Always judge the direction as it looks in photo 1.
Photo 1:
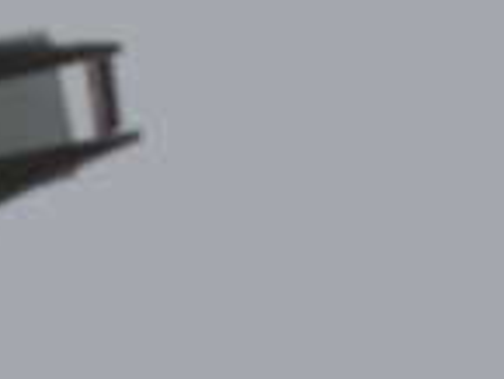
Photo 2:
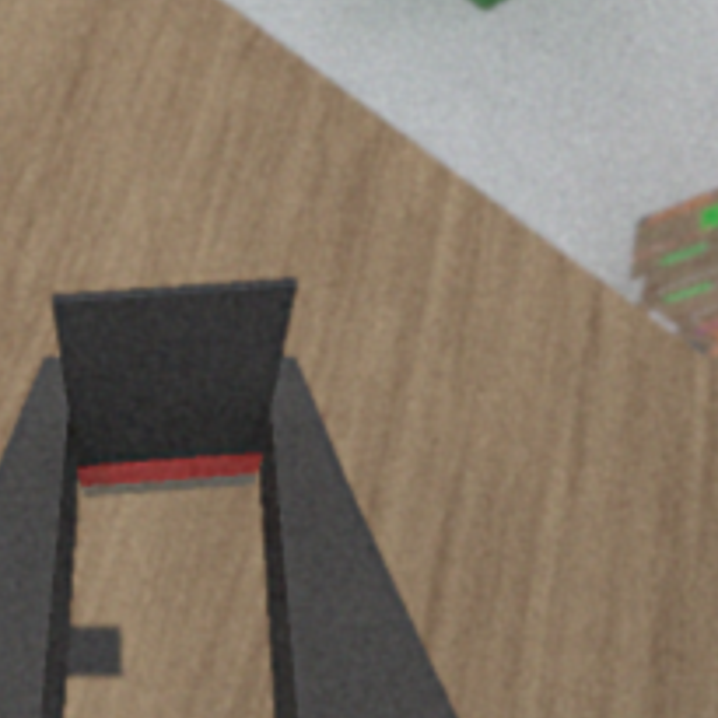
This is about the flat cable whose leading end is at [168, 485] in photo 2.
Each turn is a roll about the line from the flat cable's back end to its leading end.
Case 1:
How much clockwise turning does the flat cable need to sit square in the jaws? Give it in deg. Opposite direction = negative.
-5

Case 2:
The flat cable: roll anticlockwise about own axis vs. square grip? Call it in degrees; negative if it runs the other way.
-5

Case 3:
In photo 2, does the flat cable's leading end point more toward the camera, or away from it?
away

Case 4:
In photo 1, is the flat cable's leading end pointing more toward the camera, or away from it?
toward
